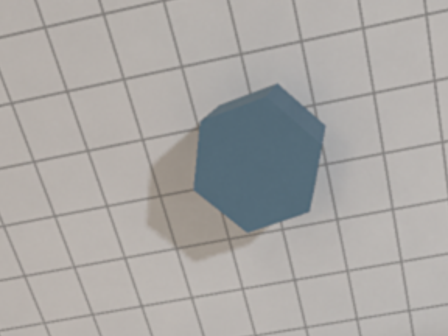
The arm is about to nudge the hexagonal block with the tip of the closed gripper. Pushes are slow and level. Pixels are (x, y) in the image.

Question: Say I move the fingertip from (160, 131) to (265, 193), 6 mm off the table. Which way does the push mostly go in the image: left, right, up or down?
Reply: right

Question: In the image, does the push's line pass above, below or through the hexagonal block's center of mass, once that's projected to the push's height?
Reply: Below it

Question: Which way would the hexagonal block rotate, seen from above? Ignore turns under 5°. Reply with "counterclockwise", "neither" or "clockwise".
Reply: counterclockwise
